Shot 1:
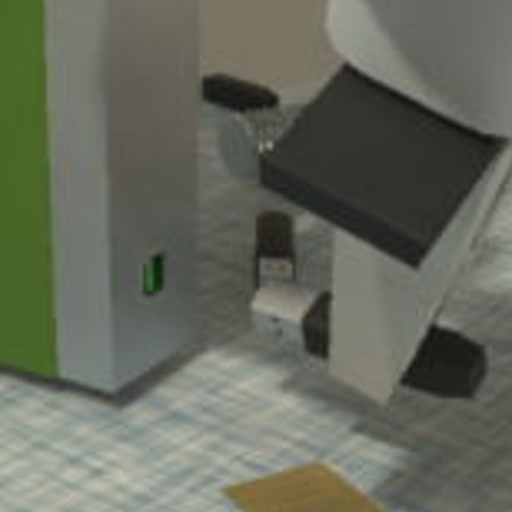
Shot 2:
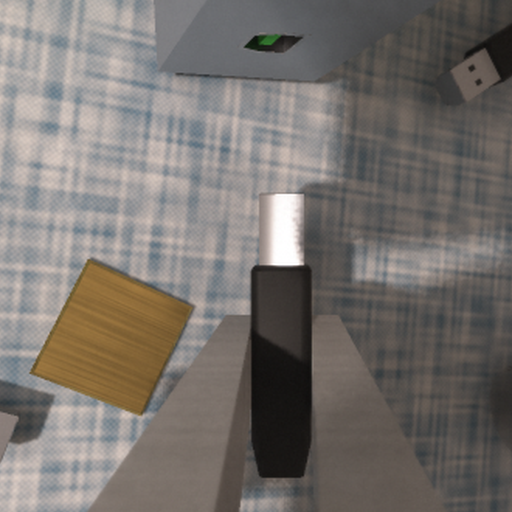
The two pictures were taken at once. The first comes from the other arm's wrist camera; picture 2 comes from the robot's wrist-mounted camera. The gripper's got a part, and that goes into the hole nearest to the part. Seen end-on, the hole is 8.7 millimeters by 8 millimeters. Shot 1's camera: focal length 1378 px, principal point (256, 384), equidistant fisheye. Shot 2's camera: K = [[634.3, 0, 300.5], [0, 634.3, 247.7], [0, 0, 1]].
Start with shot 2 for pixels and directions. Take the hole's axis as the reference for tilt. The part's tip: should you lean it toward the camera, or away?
away
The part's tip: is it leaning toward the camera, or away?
toward
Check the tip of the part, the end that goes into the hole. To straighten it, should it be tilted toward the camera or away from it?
Away from it
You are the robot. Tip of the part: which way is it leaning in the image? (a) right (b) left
a
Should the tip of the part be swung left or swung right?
It should be swung left.
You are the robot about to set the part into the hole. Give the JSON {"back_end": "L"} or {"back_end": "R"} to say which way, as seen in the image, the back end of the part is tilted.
{"back_end": "L"}
